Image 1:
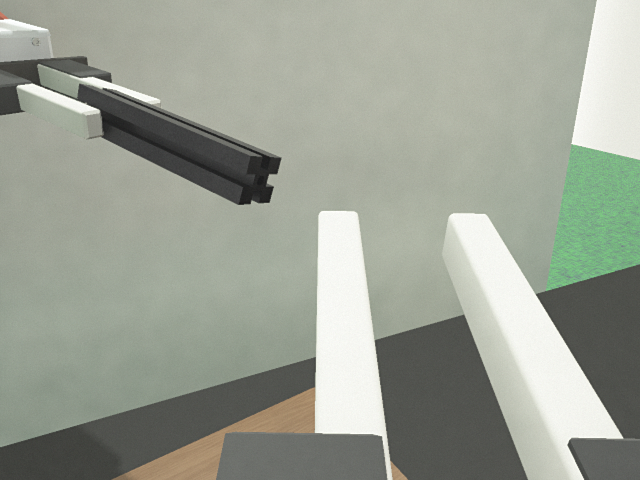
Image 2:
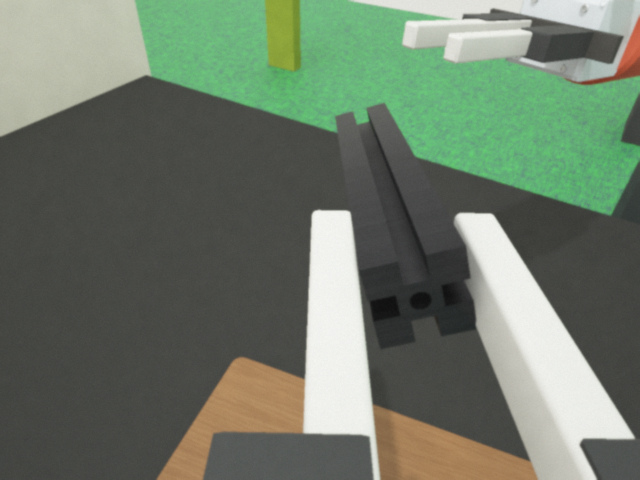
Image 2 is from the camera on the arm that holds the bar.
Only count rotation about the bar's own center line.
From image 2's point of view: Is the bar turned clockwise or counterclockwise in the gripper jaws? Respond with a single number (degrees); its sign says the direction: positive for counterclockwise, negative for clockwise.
16

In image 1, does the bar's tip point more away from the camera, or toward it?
toward

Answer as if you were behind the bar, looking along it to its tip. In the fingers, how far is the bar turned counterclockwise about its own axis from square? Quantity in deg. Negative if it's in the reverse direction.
16

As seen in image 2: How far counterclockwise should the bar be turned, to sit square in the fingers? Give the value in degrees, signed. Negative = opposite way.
-16

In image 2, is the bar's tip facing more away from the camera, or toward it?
away
